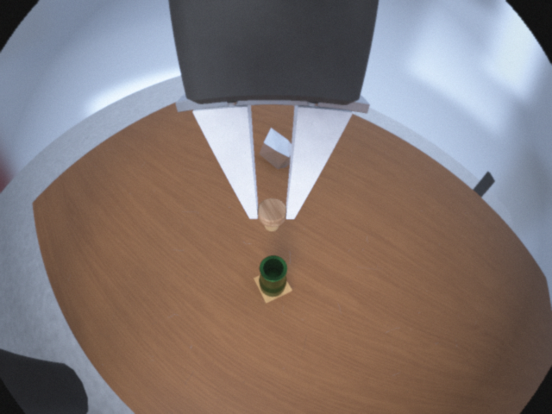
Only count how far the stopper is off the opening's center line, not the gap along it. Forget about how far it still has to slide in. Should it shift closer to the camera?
Yes
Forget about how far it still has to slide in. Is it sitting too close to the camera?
No
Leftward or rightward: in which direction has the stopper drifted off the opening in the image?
Leftward
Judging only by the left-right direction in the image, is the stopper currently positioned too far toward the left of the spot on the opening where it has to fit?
Yes
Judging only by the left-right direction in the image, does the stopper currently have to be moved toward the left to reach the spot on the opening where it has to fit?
No
